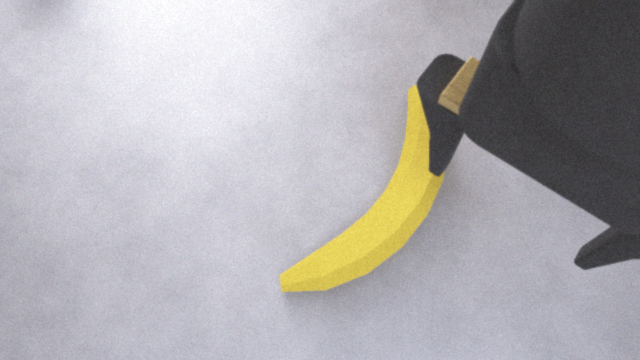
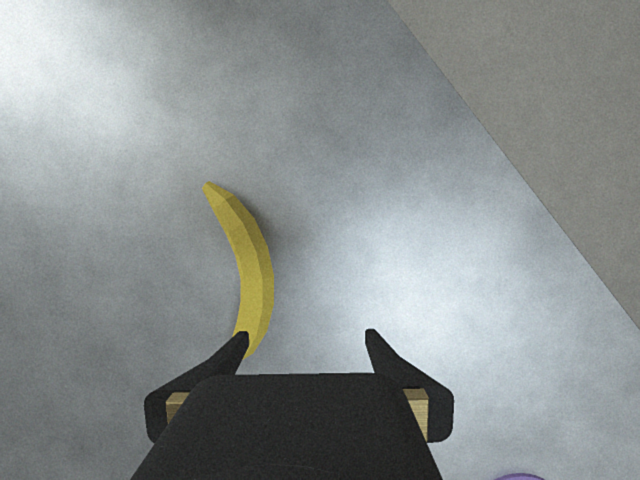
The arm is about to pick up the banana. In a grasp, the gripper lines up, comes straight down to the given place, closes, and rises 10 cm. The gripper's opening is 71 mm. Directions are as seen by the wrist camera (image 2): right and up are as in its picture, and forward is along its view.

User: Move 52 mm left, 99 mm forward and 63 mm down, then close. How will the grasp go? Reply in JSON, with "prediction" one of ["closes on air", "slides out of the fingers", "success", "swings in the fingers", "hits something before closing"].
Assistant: {"prediction": "closes on air"}

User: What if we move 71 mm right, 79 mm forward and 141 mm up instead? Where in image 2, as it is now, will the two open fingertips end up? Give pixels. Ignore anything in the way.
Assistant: [350, 150] and [430, 149]

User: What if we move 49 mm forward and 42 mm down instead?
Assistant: [264, 369] and [354, 368]
